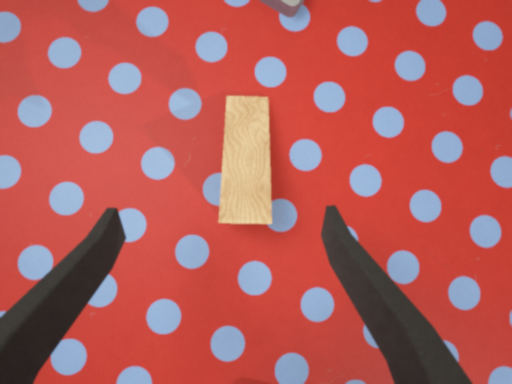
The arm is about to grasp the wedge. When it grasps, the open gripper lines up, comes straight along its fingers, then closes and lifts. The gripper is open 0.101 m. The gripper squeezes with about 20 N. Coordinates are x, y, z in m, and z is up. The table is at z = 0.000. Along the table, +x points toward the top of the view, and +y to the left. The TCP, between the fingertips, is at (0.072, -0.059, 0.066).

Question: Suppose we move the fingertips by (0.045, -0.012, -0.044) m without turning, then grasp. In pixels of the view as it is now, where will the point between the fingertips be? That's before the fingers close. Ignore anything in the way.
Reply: (246, 153)

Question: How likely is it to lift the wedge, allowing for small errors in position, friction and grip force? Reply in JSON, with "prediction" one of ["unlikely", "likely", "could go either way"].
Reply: {"prediction": "likely"}

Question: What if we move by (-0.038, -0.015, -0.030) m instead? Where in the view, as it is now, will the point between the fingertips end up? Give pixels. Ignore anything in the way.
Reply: (251, 285)

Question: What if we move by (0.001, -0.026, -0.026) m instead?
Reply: (270, 219)

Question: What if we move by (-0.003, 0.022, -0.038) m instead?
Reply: (191, 226)

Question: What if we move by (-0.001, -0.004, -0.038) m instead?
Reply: (234, 223)

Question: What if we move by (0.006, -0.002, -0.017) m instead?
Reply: (229, 211)

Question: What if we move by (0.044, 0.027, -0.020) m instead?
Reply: (179, 145)

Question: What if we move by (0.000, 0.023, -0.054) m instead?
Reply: (195, 221)
